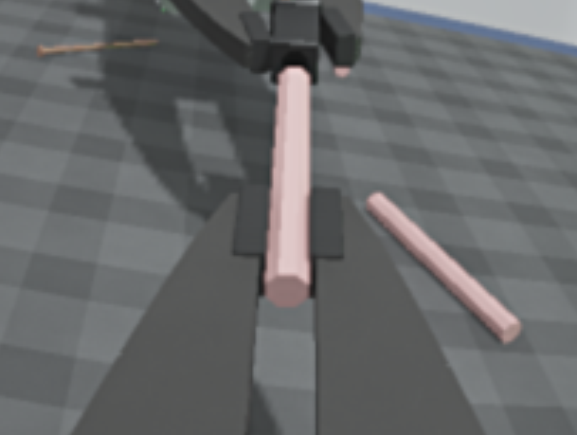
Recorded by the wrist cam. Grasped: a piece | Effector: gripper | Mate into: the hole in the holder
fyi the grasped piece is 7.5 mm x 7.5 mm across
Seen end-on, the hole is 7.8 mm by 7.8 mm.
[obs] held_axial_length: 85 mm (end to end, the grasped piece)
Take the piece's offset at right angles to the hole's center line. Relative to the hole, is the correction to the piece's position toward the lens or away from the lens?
Away from the lens
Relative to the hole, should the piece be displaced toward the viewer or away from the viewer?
Away from the viewer
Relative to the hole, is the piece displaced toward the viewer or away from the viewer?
Toward the viewer
